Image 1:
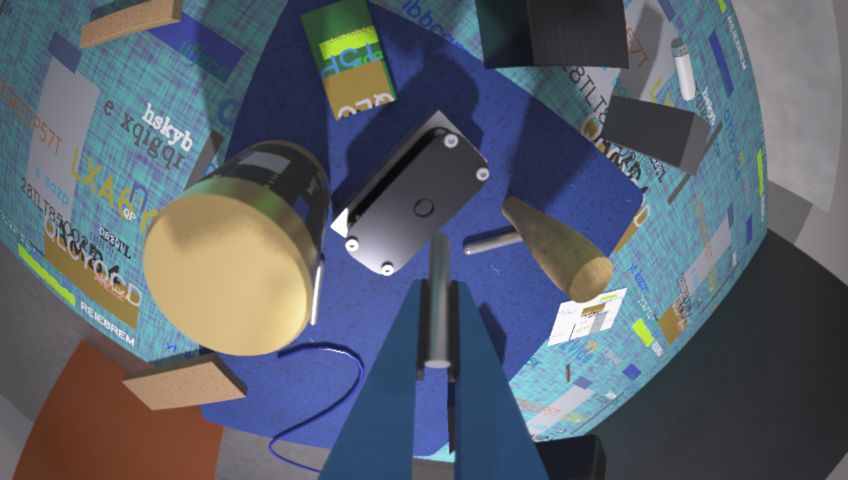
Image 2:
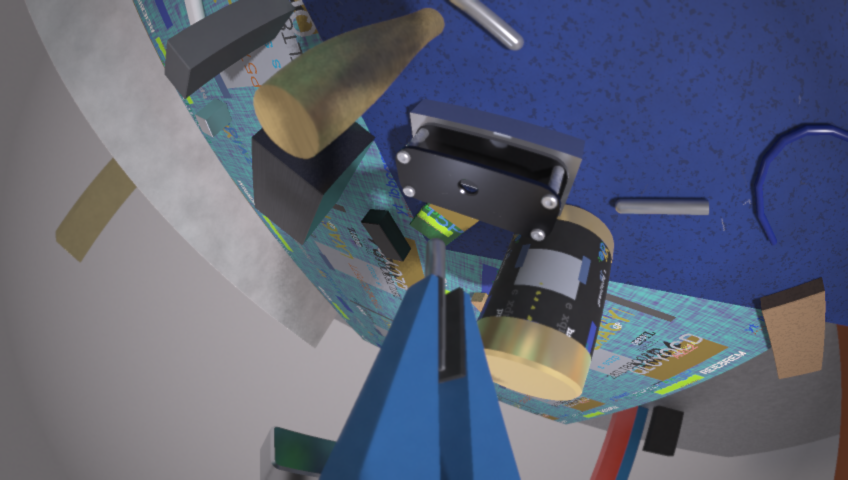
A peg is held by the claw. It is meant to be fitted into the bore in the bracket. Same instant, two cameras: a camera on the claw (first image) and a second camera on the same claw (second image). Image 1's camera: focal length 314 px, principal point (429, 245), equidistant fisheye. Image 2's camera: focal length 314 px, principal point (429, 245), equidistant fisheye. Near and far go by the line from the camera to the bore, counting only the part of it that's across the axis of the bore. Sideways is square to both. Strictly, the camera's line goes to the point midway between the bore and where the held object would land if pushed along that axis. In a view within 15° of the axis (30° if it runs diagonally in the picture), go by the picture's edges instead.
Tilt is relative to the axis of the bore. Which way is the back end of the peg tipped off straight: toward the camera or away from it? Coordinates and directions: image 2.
The back end is tipped toward the camera.

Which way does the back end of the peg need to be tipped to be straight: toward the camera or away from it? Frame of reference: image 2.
The back end needs to be tipped away from the camera.

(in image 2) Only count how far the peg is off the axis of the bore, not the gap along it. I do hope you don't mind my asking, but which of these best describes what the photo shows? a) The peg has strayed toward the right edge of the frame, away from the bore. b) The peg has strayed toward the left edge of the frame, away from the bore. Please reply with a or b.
b

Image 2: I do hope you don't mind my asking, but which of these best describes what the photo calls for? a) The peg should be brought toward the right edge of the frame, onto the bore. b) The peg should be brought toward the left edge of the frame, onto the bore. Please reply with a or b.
a

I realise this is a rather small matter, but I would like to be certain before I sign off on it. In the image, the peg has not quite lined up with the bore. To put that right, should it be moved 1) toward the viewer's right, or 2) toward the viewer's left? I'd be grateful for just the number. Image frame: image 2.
1

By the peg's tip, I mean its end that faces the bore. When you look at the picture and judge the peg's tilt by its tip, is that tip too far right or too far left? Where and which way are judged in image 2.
The tip is too far left.

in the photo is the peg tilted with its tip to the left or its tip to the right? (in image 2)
left

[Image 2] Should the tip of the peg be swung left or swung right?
It should be swung right.

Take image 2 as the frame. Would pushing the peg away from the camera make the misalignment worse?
Yes

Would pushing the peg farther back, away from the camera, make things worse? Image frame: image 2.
Yes
